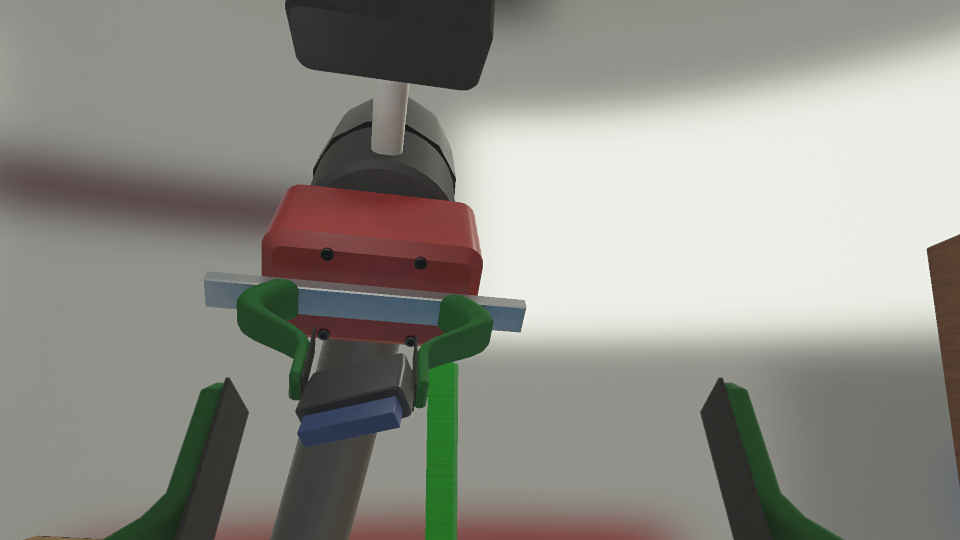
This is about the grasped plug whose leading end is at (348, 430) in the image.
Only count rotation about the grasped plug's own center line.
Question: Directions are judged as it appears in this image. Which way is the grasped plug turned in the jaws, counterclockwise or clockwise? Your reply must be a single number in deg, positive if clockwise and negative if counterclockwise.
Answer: -24
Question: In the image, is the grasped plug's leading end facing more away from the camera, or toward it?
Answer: Toward
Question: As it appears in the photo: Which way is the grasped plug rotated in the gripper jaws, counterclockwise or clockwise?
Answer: Counterclockwise
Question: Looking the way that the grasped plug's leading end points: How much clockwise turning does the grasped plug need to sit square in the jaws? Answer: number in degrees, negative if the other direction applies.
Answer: -24
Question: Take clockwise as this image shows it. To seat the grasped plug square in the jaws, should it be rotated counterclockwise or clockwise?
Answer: Clockwise
